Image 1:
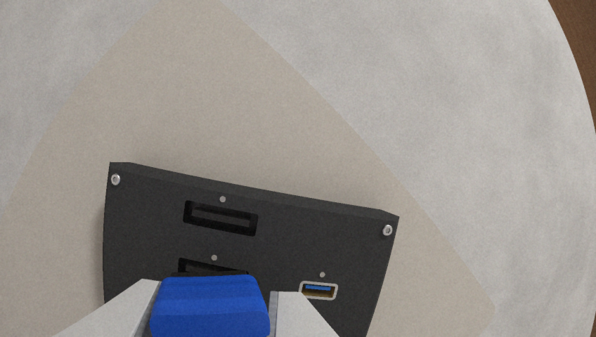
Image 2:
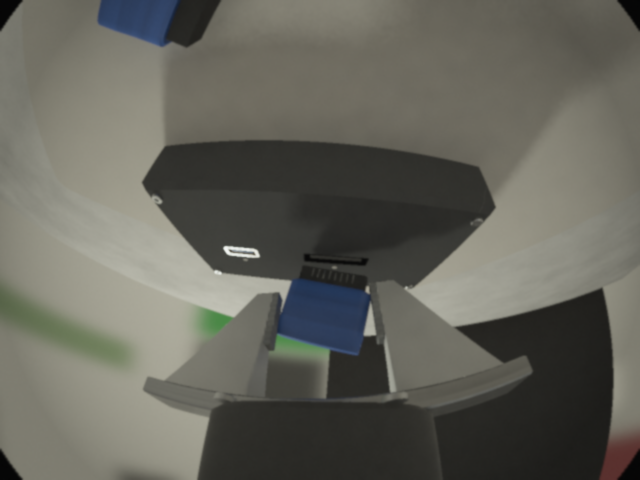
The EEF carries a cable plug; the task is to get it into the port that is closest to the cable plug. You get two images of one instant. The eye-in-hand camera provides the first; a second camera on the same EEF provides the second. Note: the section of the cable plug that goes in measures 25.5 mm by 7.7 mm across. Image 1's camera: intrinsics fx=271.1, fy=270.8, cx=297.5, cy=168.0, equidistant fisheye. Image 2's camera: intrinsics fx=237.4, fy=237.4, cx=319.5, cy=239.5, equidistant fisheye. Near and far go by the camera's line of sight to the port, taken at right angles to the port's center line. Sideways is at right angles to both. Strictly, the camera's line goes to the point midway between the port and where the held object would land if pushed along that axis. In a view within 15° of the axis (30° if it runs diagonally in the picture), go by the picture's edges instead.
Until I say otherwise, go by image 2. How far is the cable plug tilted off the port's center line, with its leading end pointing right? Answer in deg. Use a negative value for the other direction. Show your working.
Leading end at (335, 274)
20 mm back along its center line: (322, 323)
If it were straight, that would be at (332, 325)
The difference has a component of 10.3 px left
At about 2.77 px/mm, that's 10.3 / 2.77 = 3.7 mm
Its tail end leans asin(3.7 / 20) = 11° that way, so its leading end points right
=> 11

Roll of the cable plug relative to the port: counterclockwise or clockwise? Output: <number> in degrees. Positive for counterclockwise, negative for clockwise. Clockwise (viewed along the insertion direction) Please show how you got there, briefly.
Across its leading end, its midline runs from (304, 268) to (367, 279)
Matched to the port, that would run from (303, 266) to (366, 282)
So it's rolled about 11° counterclockwise
=> 11
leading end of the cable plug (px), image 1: (209, 281)
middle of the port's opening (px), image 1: (212, 274)
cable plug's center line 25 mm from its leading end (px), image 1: (209, 323)
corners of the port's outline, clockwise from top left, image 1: (178, 256), (249, 271), (246, 291), (177, 276)
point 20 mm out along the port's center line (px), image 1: (200, 300)
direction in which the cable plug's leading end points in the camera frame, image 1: [-0.30, -0.05, 0.95]
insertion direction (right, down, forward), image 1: [-0.12, -0.01, 0.99]
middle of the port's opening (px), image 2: (335, 260)
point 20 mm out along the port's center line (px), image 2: (333, 309)
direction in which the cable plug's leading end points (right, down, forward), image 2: [0.26, -0.84, 0.48]
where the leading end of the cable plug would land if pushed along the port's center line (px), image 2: (335, 260)
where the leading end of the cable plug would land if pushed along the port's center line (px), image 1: (212, 274)
